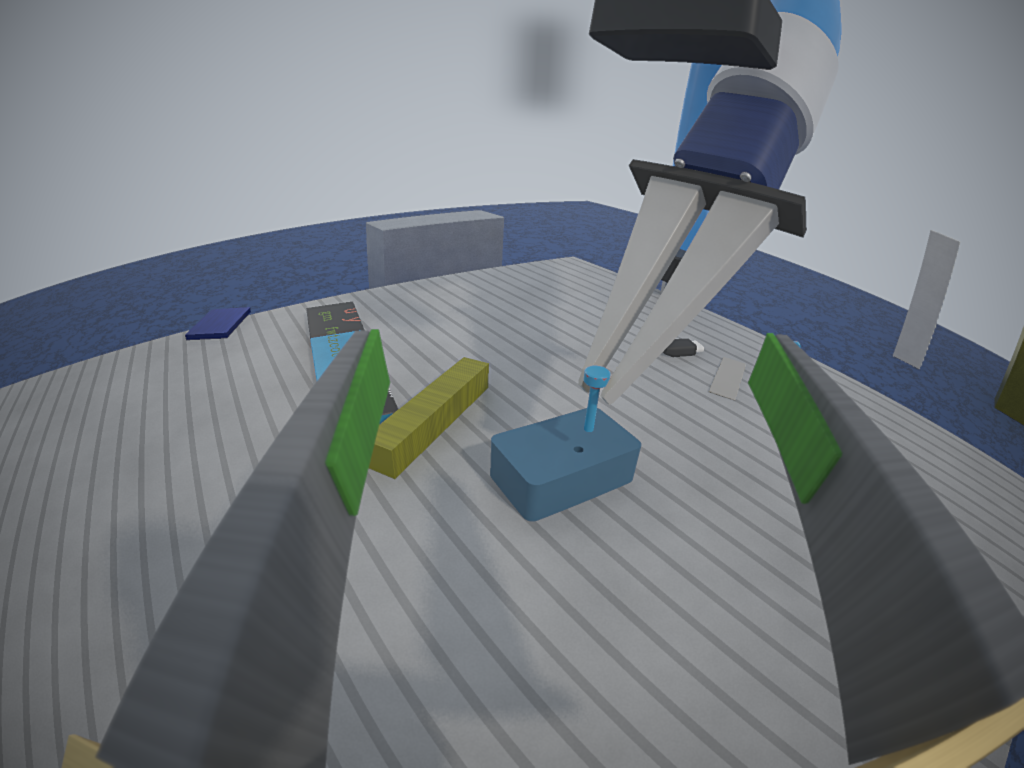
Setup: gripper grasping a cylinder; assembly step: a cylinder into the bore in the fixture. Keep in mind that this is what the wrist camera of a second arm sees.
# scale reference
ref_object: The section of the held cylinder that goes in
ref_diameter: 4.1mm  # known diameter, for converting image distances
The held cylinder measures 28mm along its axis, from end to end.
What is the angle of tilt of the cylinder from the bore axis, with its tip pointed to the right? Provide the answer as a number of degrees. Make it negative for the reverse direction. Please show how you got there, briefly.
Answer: Tip at (588, 429)
20 mm back along its center line: (595, 388)
If it were straight, that would be at (595, 388)
The difference has a component of 0.0 px to the left
At about 2.48 px/mm, that's 0.0 / 2.48 = 0.0 mm
Its tail end leans asin(0.0 / 20) = 0° that way
=> 0

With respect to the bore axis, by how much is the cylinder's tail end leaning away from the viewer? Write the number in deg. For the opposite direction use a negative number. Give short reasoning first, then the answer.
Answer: If it were straight, the cylinder would be seen about 56° from end-on
It's seen about 56° from end-on
Its tail end leans 56 - 56 = 0°
=> 0

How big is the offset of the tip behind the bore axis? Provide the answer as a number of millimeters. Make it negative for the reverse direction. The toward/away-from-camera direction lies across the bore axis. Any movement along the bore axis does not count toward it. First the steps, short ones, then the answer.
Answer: Tip at (588, 429), bore at (578, 449)
Gap along the axis ≈ 11.7 mm
Pushed straight in, it lands at (584, 451)
Its miss has a component of 0.8 px toward the viewer
Scale that way ≈ 1.37 px/mm
Offset = 0.8 / 1.37 = 0.6 mm
=> -0.6

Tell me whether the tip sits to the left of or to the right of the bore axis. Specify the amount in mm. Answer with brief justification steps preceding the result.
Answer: Tip at (588, 429), bore at (578, 449)
Gap along the axis ≈ 11.7 mm
Pushed straight in, it lands at (584, 451)
Its miss has a component of 6.3 px to the right
Scale that way ≈ 2.29 px/mm
Offset = 6.3 / 2.29 = 2.8 mm
=> right, 2.8 mm

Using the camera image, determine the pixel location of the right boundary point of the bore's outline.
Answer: (583, 450)

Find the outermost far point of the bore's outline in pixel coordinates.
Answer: (579, 446)

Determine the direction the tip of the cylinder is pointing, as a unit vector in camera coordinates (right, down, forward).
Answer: [-0.05, 0.87, 0.50]

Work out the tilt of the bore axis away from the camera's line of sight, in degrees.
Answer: 53°
